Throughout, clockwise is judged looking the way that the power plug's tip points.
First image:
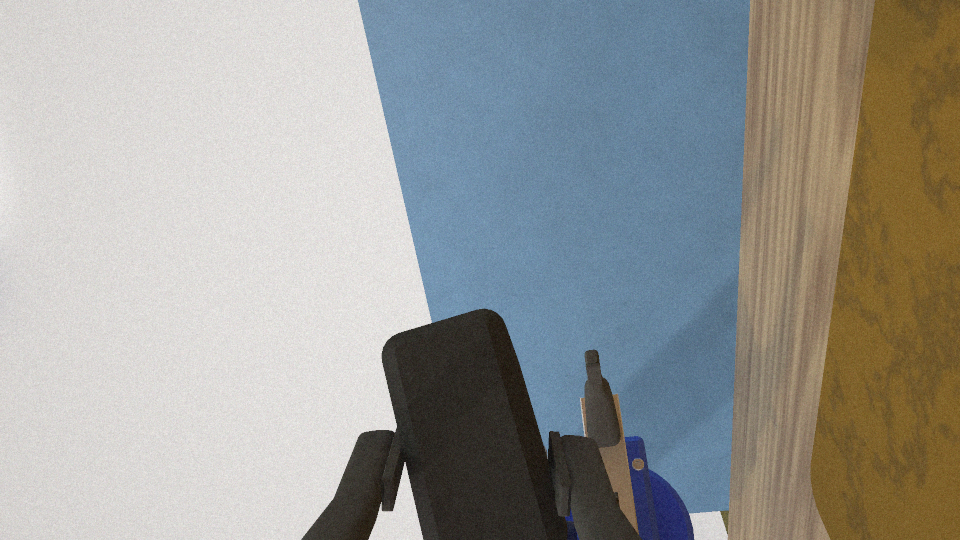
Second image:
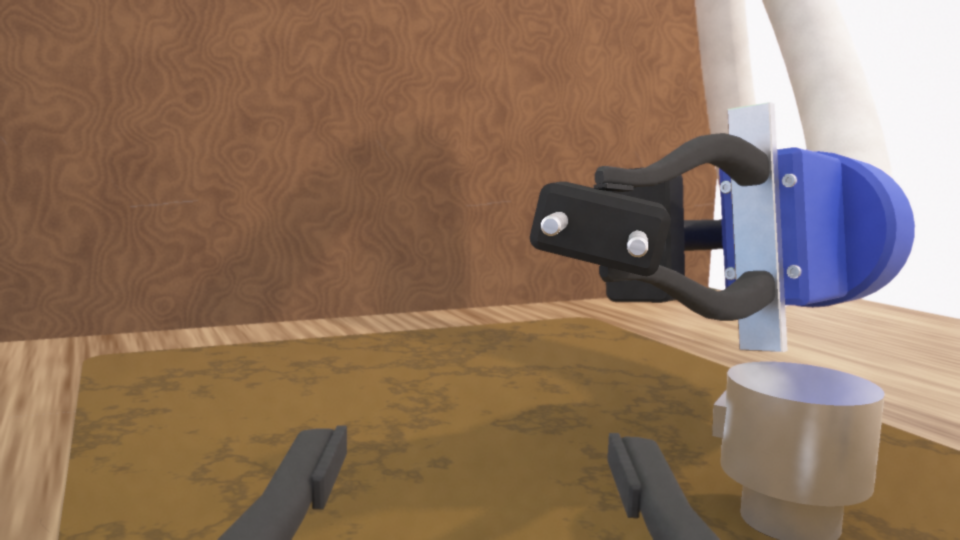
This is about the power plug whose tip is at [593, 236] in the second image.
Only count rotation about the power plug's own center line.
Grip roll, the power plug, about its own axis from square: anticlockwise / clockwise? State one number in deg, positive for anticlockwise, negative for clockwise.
17
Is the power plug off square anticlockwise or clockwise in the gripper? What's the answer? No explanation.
anticlockwise
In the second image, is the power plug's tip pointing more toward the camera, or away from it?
toward
